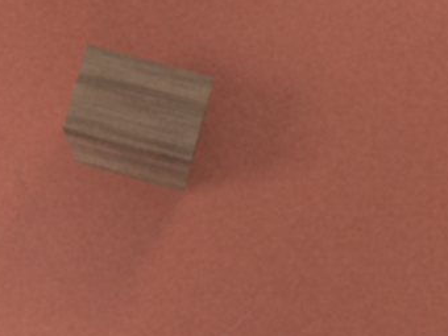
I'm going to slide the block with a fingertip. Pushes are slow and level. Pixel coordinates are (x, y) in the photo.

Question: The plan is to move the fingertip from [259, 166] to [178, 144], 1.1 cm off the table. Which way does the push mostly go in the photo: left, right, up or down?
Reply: left

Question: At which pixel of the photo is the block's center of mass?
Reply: [139, 123]

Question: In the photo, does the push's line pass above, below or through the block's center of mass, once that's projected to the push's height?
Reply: Through it

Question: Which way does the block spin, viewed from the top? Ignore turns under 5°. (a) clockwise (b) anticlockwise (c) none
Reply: c
